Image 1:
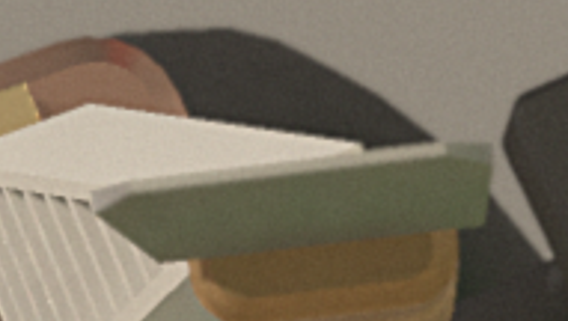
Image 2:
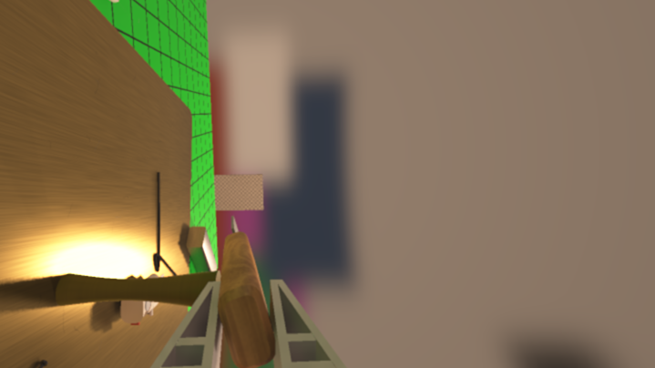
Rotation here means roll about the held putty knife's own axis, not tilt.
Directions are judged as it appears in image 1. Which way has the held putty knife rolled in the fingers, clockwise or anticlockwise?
clockwise
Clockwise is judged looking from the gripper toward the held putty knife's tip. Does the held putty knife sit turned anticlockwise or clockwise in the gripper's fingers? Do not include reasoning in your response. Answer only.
anticlockwise
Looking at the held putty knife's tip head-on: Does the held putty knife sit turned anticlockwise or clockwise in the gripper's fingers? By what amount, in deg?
16° clockwise
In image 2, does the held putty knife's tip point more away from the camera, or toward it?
away
